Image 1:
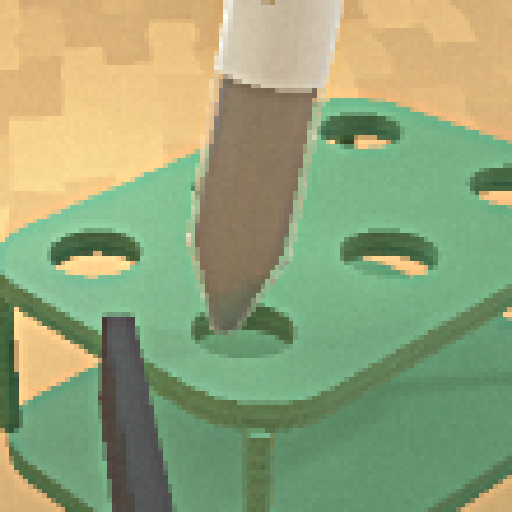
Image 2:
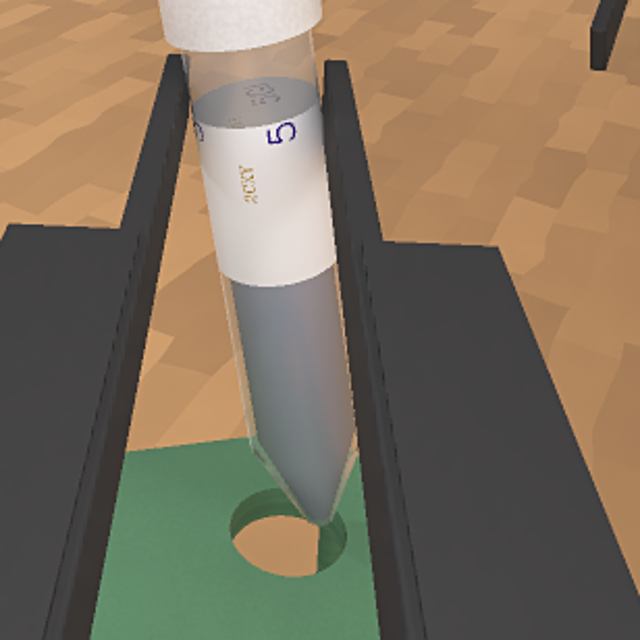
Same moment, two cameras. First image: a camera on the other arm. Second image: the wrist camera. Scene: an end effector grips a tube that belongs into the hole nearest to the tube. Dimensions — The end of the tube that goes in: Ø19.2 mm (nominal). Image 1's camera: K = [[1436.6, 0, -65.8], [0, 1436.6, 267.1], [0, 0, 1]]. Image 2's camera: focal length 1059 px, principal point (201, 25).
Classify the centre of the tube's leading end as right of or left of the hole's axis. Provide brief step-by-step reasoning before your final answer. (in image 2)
Bottom at (319, 515), hole at (288, 529)
Gap along the axis ≈ 2.2 mm
Pushed straight in, it lands at (318, 526)
Its miss has a component of 30.5 px right
Scale that way ≈ 5.93 px/mm
Offset = 30.5 / 5.93 = 5.1 mm
=> Right

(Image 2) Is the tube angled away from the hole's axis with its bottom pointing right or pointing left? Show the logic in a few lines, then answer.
Bottom at (319, 515)
50 mm back along its center line: (279, 258)
If it were straight, that would be at (336, 255)
The difference has a component of 56.7 px left
At about 6.47 px/mm, that's 56.7 / 6.47 = 8.8 mm
Its rear end leans asin(8.8 / 50) = 10° that way, so its bottom points right
=> Right

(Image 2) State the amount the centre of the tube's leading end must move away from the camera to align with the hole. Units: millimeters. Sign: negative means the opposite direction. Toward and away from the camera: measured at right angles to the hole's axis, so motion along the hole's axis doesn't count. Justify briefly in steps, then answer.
Image 2: bottom at (319, 515), hole at (288, 529)
Image 1: bottom at (222, 330), hole at (243, 330)
Let g be the gap along the axis, d the offset away from image 2's camera, and s the offset to the right in image 2
s ≈ 5.1 mm
In image 2 it looks 2.7 mm out along the axis: 0.73 g + 0.68 d - 0.01 s = 2.7
In image 1 it looks -0.2 mm out along the axis: 0.84 g - 0.47 d - 0.25 s = -0.2
Solving: g = 2.2 mm, d = 1.7 mm
=> -1.7
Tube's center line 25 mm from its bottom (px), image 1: (245, 209)
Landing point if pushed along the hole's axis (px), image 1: (222, 340)

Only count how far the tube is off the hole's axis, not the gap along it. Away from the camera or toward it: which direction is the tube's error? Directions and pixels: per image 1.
Toward the camera.

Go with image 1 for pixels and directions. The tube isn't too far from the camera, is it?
No, it isn't.
